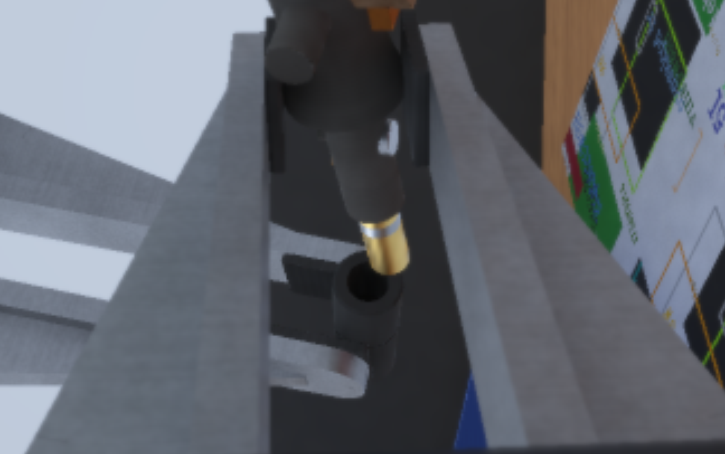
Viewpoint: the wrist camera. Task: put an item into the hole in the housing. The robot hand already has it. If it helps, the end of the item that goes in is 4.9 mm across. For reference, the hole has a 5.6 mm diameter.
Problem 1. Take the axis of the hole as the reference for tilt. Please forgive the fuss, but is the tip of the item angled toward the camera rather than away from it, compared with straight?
Yes

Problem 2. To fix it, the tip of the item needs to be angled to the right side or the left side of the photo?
It needs to be angled to the left side.

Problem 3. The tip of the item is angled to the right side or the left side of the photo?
It is angled to the right side.

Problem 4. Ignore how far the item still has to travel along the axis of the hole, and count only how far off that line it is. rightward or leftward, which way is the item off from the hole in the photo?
rightward

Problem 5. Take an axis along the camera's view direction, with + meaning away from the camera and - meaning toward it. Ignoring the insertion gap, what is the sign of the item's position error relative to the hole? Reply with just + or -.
-
